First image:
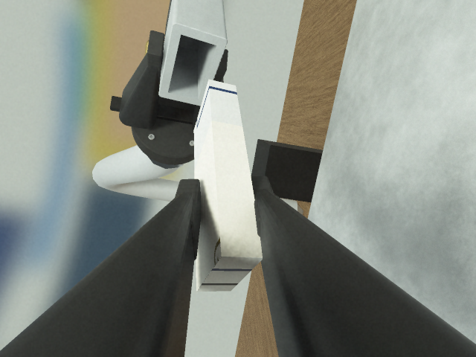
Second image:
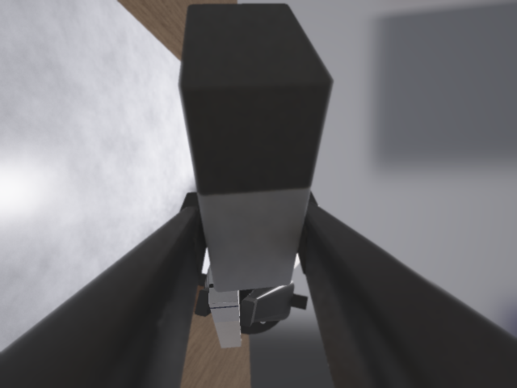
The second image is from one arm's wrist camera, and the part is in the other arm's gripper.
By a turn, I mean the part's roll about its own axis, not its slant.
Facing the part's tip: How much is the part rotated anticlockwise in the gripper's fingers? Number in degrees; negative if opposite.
+18

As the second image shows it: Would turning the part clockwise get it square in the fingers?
Yes

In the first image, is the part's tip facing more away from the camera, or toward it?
Away

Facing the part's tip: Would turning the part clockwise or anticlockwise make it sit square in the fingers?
Clockwise

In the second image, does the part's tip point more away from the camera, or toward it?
Toward
